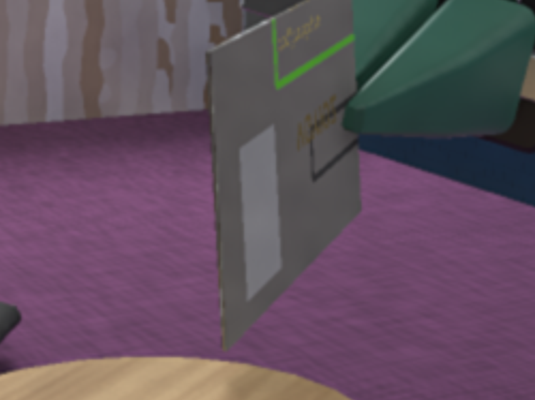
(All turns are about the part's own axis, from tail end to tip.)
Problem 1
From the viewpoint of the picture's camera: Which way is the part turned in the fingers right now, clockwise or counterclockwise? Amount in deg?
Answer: Counterclockwise, 16°
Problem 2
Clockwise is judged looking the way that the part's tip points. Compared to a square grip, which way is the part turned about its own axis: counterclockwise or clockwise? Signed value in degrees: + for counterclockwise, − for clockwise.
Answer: -16
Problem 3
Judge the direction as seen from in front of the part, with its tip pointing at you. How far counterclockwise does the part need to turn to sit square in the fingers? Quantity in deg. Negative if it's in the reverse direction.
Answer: -16
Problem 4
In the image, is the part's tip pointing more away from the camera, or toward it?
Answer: Toward
